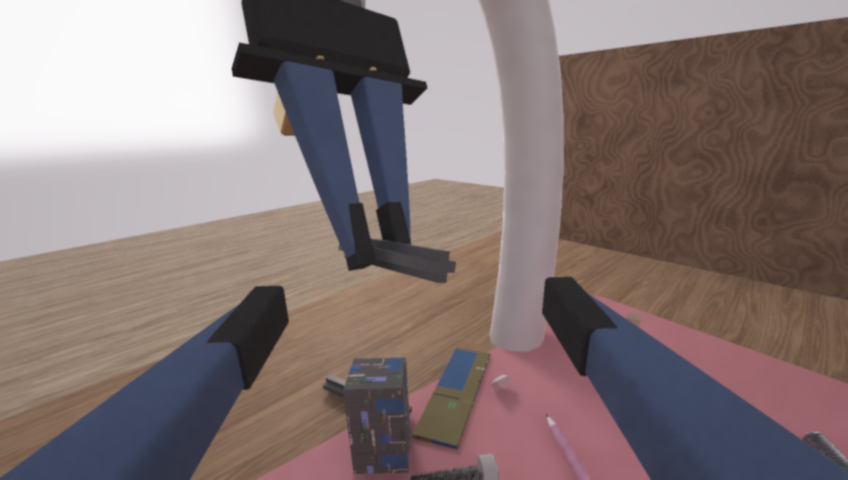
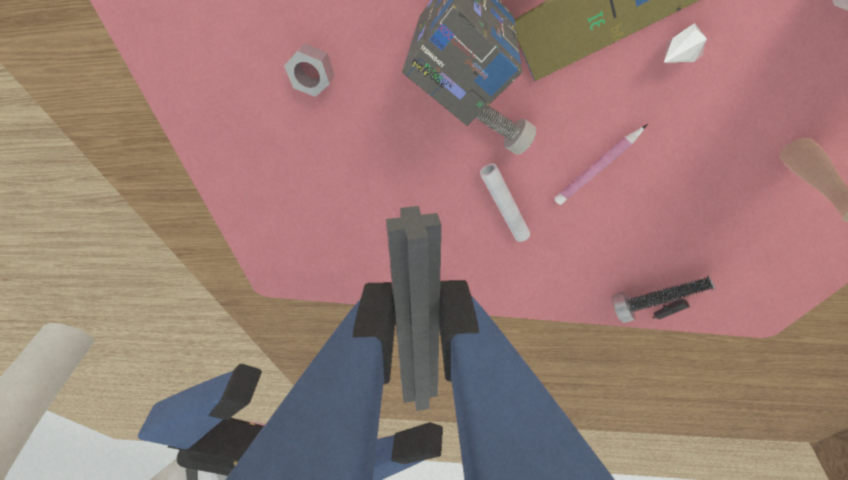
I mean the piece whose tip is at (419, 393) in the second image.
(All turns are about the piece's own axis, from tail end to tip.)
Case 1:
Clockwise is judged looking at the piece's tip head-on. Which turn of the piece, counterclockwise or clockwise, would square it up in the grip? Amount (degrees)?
9 degrees counterclockwise
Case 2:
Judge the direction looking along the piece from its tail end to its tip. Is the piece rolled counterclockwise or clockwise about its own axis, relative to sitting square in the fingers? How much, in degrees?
9 degrees counterclockwise
